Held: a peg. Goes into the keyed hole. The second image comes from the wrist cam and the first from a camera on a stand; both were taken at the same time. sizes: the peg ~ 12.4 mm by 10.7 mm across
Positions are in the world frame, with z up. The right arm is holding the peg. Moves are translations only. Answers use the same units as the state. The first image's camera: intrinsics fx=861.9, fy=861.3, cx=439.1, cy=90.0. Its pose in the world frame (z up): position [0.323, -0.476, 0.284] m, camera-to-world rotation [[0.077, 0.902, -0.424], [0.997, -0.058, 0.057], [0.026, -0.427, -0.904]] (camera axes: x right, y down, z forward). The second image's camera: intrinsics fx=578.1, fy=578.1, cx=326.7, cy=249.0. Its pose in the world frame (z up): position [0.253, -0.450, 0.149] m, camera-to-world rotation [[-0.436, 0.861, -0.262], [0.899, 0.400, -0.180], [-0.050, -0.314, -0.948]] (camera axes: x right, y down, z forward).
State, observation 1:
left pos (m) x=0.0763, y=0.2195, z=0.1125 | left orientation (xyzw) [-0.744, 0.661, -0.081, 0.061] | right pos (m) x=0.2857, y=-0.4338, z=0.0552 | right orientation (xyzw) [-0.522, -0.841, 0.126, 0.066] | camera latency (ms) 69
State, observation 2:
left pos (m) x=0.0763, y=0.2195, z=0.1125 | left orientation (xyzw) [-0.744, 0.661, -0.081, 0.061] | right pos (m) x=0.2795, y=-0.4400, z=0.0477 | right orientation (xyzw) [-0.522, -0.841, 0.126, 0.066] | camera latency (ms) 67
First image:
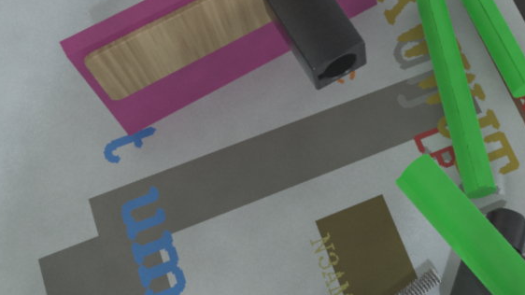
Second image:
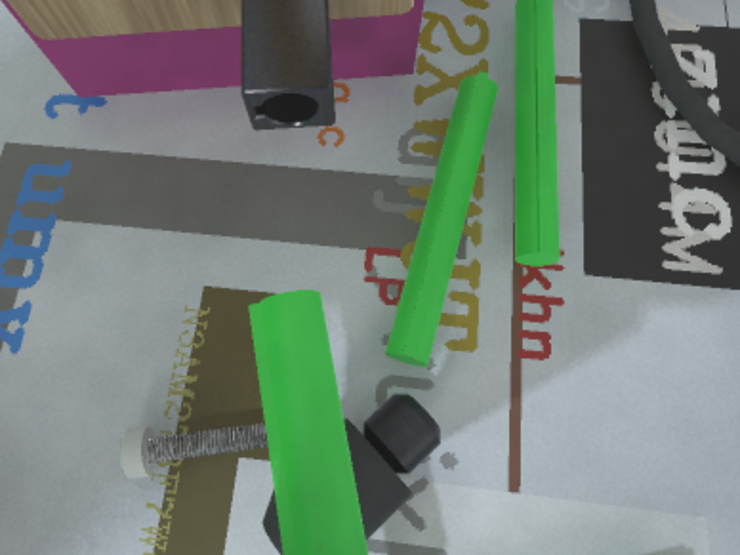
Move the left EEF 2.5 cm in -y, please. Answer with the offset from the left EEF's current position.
x=0.0000, y=-0.0250, z=0.0000
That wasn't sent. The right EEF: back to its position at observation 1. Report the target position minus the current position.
x=0.0062, y=0.0062, z=0.0075
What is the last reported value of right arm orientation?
[-0.522, -0.841, 0.126, 0.066]
